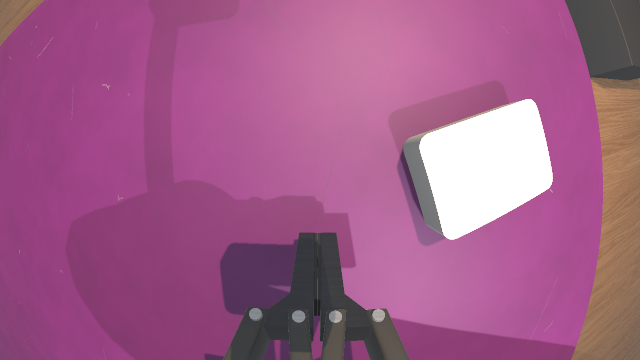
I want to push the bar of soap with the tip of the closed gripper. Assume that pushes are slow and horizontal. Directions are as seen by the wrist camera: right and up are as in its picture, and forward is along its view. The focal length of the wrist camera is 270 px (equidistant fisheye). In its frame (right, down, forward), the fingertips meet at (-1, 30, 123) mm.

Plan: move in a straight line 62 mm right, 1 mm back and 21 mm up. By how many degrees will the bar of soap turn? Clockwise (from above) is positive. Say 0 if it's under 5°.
0
